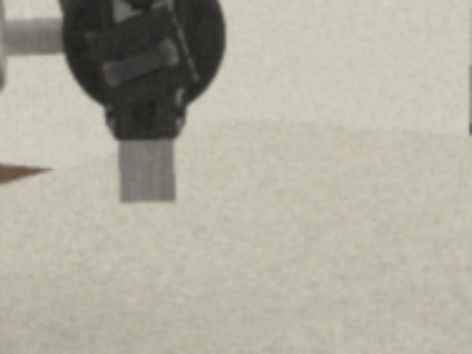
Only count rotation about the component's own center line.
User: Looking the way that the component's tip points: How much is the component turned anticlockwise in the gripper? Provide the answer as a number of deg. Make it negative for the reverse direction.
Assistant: -19
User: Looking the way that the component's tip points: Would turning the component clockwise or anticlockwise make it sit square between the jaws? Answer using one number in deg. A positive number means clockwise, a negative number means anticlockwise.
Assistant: -19
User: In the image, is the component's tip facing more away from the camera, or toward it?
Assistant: Toward
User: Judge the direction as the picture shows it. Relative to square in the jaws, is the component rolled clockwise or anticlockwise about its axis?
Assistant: Anticlockwise
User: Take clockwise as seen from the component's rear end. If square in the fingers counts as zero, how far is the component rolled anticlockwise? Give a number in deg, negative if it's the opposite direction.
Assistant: -19
